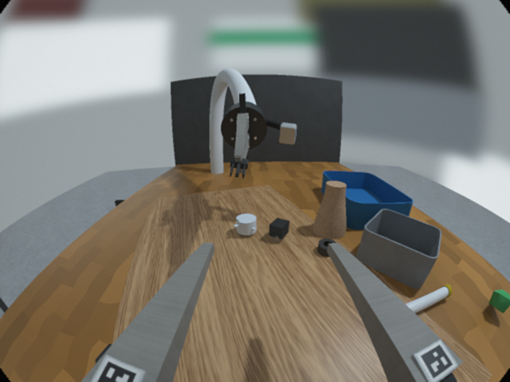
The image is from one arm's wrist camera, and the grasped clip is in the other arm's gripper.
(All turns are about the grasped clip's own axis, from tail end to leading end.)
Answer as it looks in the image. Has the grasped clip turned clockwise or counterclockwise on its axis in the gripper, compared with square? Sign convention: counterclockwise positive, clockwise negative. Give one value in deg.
-10.1
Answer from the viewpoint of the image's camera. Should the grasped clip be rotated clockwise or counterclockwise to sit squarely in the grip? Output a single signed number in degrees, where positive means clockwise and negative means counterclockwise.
-10.1
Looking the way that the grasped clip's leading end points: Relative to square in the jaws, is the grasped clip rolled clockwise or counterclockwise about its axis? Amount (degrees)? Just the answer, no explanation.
Counterclockwise, 10.1°
